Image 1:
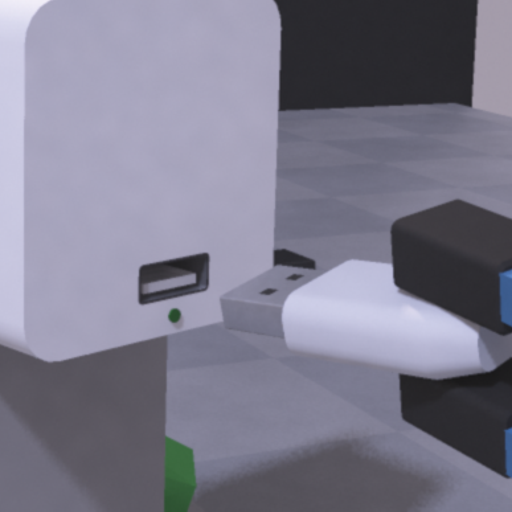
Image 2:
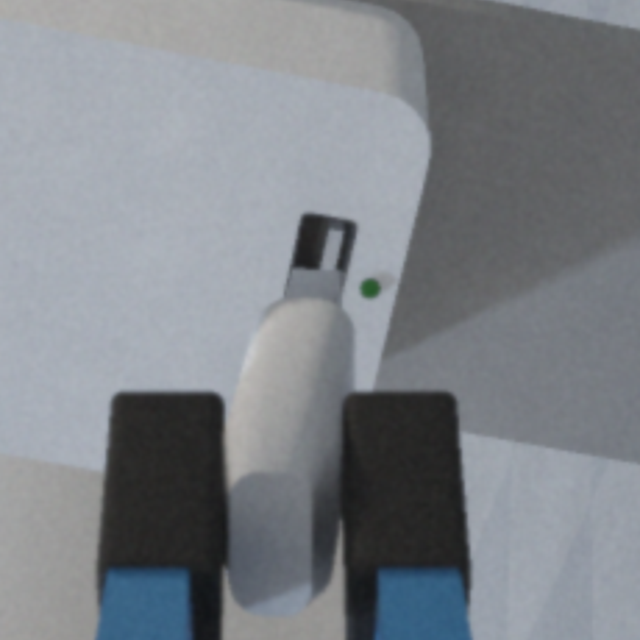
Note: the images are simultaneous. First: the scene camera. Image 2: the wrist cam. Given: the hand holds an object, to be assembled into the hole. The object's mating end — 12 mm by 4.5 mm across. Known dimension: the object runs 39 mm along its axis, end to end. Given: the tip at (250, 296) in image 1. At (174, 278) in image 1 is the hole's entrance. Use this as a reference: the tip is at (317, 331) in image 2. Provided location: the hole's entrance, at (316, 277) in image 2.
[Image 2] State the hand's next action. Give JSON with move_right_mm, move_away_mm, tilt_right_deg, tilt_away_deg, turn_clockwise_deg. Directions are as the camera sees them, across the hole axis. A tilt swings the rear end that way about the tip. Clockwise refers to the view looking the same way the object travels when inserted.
{"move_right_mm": -0.2, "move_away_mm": 1.2, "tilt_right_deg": 4, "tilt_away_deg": 4, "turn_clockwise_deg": 11}
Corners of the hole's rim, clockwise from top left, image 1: (140, 268), (207, 254), (206, 287), (140, 302)
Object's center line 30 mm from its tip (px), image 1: (442, 323)
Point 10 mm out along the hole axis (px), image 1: (226, 293)
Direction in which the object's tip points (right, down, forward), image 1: [-0.74, -0.07, 0.67]
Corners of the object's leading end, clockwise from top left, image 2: (292, 267), (343, 269), (341, 393), (291, 391)
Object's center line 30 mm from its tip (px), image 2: (283, 488)
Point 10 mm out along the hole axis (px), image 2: (315, 326)
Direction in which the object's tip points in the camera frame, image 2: [0.10, -0.46, 0.88]
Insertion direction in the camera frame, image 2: [0.03, -0.53, 0.85]
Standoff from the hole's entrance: 13.2 mm
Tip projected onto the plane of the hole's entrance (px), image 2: (319, 266)
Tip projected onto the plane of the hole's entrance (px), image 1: (181, 276)
